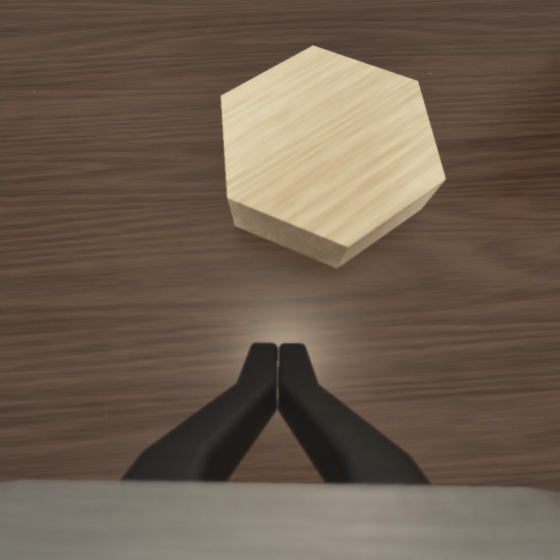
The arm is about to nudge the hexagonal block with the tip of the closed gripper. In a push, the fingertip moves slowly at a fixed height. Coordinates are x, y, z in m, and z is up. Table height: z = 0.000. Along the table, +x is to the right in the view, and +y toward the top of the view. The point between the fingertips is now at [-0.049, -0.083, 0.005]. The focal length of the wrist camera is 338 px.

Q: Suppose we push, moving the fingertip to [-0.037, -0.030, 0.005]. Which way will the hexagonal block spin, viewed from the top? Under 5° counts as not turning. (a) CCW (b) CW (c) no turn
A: c

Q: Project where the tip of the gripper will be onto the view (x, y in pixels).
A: [308, 217]

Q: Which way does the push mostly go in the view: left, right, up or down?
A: up

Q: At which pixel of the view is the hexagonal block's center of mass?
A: [324, 154]

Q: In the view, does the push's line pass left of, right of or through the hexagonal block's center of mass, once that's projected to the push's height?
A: Through it

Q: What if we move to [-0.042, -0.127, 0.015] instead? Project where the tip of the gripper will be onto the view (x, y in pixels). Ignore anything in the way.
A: [305, 526]
